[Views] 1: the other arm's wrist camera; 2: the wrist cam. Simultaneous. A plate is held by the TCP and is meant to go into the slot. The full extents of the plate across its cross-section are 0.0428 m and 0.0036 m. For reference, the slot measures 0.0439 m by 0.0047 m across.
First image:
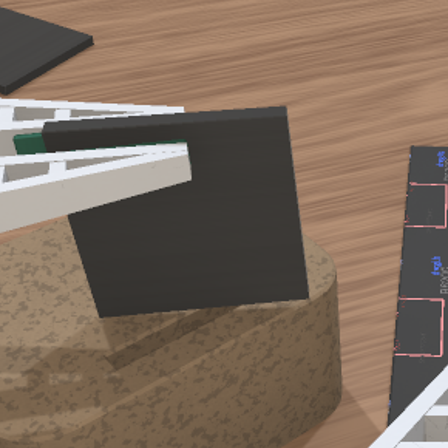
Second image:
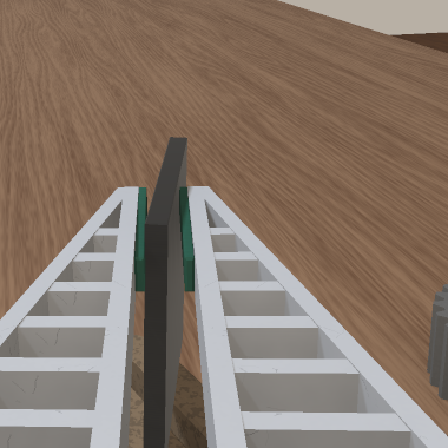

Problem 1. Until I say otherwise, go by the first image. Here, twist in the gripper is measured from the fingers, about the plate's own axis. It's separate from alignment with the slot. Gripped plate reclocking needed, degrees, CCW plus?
+6°
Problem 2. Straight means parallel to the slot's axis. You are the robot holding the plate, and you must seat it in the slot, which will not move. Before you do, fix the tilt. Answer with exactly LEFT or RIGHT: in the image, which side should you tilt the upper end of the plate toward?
RIGHT
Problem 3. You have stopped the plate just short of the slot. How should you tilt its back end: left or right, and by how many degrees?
Right, 2°
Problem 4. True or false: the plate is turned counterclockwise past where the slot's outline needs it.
False
